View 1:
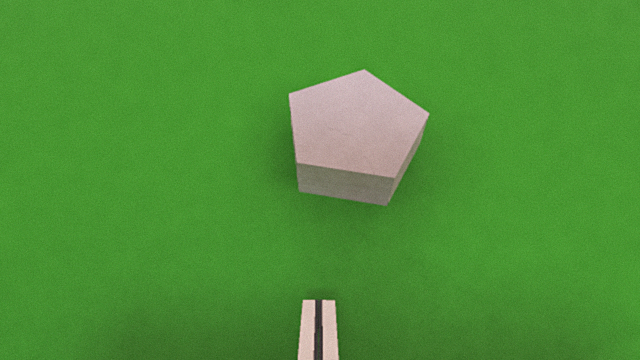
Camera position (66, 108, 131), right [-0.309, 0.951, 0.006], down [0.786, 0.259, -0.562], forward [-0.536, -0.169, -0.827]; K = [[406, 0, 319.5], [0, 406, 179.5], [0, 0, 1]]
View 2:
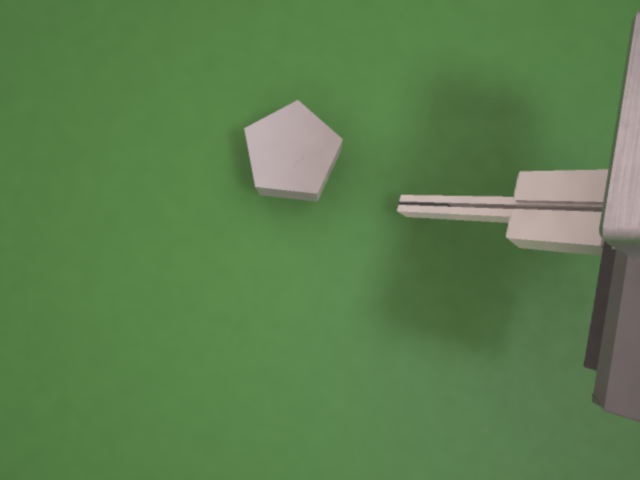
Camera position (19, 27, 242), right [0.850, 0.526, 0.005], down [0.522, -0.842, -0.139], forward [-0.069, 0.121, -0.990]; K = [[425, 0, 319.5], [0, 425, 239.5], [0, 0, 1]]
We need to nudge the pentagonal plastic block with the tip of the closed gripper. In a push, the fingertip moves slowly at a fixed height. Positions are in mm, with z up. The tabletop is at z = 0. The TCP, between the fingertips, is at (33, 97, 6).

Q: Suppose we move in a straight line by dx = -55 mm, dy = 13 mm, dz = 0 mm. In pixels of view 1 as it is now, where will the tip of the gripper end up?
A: (397, 182)

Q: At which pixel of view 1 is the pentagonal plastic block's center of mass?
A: (352, 136)

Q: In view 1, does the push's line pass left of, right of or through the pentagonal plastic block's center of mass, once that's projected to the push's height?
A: Right of it

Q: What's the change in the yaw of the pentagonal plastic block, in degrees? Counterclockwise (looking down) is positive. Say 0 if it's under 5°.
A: 16

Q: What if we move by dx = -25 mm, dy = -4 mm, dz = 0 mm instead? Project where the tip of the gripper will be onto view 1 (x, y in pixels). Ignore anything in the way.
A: (330, 238)
